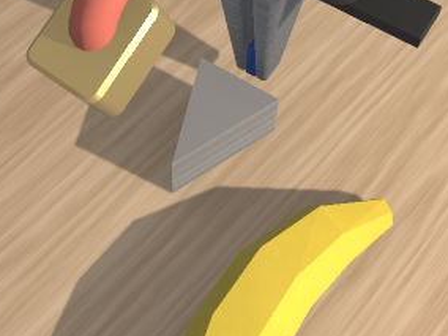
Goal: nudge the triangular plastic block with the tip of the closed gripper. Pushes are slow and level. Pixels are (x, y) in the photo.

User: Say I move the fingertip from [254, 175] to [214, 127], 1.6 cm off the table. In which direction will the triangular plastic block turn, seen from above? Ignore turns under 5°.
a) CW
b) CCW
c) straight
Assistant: a
